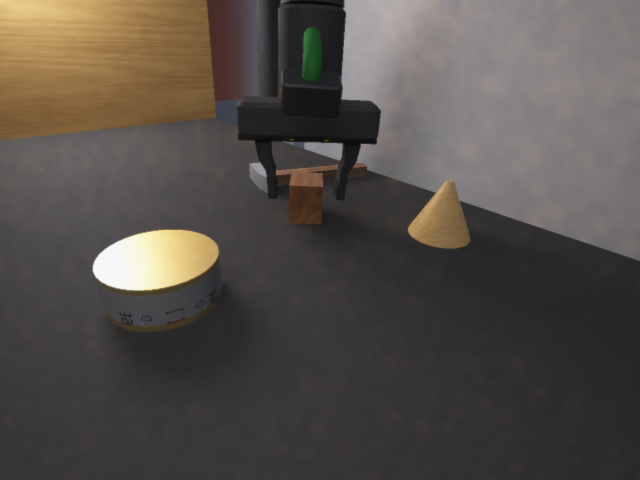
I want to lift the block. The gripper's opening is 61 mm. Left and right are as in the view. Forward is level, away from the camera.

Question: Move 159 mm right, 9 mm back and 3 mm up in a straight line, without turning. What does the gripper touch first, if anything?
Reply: The block
